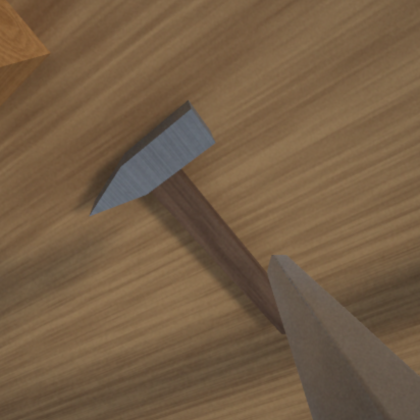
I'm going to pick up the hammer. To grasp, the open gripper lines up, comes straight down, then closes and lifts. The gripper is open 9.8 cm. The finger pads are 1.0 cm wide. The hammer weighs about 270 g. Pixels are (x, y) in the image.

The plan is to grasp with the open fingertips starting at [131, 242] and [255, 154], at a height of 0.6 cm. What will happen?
It's held firmly, and lifts cleanly.
